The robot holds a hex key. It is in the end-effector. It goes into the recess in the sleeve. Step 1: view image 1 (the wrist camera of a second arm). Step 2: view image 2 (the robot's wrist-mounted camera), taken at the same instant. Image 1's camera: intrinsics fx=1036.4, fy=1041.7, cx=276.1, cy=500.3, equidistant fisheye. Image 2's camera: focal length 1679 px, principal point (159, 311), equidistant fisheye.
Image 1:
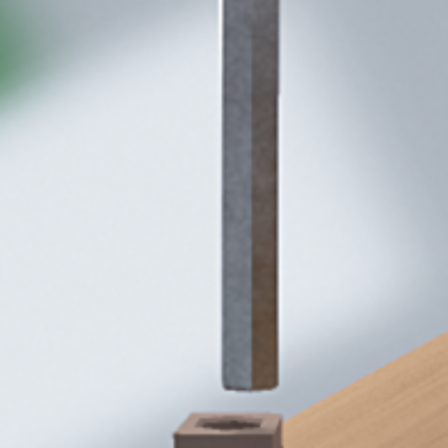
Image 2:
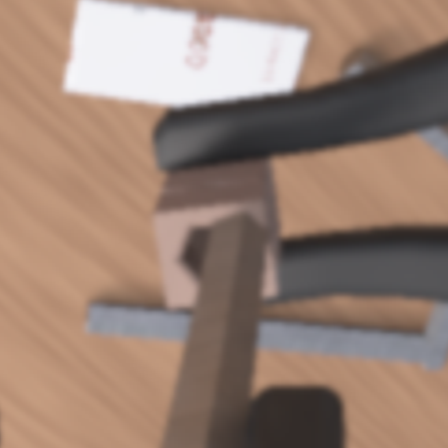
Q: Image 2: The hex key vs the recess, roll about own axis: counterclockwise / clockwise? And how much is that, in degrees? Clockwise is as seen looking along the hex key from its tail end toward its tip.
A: Counterclockwise, 10°

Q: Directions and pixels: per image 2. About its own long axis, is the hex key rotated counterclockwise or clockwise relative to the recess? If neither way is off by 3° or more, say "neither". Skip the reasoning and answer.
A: Counterclockwise

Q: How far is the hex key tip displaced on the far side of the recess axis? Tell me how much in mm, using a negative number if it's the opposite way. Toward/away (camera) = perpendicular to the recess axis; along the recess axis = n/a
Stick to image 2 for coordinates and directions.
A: -3
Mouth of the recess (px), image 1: (230, 422)
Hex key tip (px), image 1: (249, 387)
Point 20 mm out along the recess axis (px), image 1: (227, 233)
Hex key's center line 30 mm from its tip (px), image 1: (249, 92)
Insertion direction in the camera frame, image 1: [0.01, 0.96, 0.27]
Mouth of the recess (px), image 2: (214, 255)
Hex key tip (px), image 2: (238, 240)
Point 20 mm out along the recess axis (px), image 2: (203, 317)
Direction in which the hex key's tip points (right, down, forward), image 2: [0.09, -0.31, 0.95]
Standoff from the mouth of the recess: 4 mm
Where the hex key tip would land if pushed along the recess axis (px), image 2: (240, 229)
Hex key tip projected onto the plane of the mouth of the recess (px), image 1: (249, 428)
